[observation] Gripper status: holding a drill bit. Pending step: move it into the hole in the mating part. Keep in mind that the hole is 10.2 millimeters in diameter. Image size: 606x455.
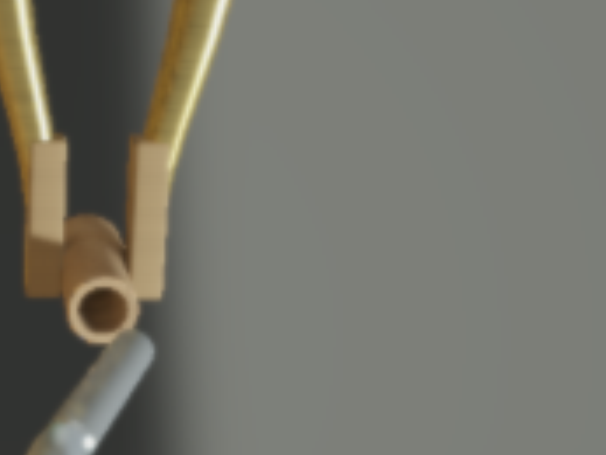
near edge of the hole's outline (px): (95, 287)
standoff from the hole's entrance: 19.0 mm
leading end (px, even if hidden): (133, 348)
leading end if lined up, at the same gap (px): (113, 347)
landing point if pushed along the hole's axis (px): (121, 311)
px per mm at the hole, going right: 5.1

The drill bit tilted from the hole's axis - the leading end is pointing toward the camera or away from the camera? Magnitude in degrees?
away, 8°
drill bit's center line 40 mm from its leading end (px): (69, 438)

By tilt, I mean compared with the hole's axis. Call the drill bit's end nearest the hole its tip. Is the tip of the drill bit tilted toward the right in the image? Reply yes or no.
yes

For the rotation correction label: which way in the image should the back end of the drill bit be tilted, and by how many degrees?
Right, 20°
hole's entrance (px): (103, 310)

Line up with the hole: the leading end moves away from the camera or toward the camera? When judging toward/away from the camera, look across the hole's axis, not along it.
toward

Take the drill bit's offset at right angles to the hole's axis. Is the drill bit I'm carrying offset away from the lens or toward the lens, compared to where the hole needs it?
It's offset away from the lens.
